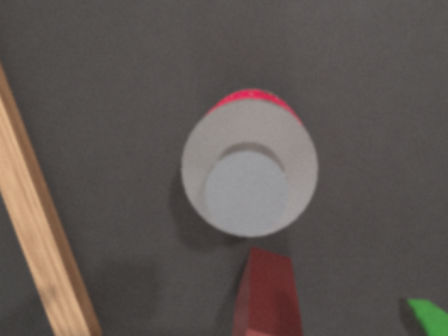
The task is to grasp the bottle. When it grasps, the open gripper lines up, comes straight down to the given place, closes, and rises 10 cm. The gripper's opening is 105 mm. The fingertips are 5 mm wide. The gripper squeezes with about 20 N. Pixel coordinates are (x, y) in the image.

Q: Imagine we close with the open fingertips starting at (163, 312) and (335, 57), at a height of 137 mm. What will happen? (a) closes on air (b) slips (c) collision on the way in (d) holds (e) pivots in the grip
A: d
